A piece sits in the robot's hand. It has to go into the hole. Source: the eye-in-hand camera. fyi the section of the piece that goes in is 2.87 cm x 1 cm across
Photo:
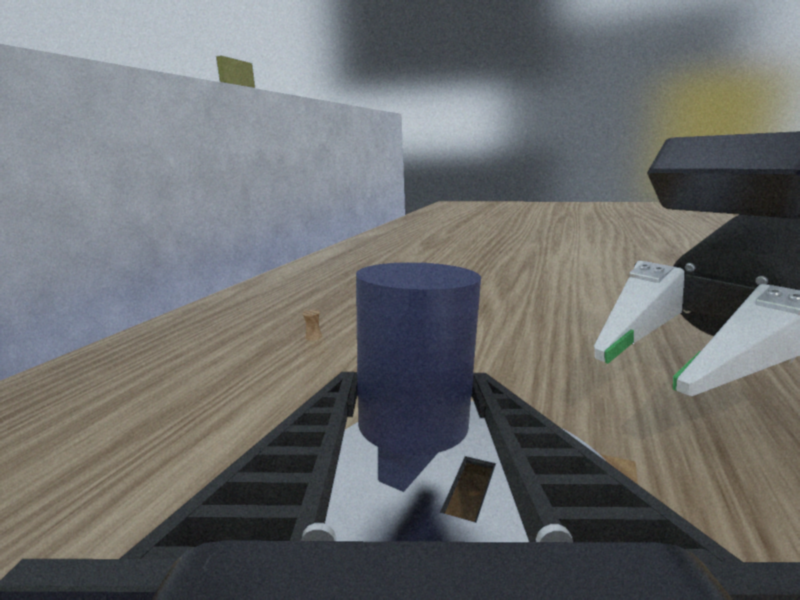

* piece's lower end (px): (411, 465)
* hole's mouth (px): (470, 486)
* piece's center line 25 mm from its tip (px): (413, 401)
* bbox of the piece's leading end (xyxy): [379, 442, 440, 492]
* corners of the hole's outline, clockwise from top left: (466, 457), (493, 464), (474, 520), (443, 511)
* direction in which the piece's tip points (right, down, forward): [-0.02, 0.96, 0.27]
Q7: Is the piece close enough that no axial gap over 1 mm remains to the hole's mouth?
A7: no
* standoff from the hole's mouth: 10.2 mm
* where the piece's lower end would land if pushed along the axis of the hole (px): (412, 488)
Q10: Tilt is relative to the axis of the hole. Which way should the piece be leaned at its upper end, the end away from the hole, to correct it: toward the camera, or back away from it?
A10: Toward the camera
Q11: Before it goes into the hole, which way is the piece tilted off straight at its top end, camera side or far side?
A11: Far side
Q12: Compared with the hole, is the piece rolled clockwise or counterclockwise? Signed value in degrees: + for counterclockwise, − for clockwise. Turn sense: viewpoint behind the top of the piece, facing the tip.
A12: -8
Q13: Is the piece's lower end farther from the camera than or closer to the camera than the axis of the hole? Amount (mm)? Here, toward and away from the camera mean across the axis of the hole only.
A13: 2.1 mm closer
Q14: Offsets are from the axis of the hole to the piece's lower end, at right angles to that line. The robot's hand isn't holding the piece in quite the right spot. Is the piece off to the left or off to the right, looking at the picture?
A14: It's off to the left.
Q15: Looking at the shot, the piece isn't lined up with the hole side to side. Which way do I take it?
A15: Right
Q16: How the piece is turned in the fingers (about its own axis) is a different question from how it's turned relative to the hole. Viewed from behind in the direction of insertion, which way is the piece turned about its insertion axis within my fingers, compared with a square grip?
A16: Clockwise
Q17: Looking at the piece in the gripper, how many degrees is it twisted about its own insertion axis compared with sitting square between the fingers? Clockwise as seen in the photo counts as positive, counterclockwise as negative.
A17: 31°
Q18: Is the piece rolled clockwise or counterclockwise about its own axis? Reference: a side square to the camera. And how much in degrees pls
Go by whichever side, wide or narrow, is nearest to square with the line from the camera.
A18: 28 degrees clockwise
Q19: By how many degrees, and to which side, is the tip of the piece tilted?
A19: 3° to the left
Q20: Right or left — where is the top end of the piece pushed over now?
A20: It is pushed over to the right.
